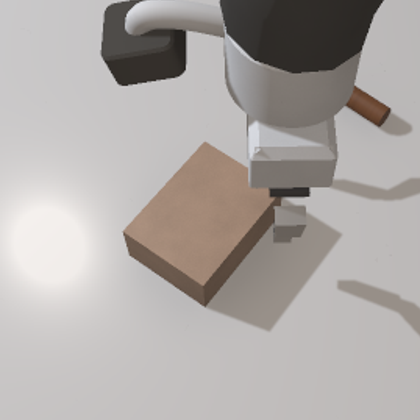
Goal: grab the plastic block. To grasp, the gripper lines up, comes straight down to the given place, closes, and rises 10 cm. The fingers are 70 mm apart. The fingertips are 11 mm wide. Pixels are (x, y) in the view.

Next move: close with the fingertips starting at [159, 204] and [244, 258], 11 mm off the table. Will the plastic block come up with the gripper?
Yes
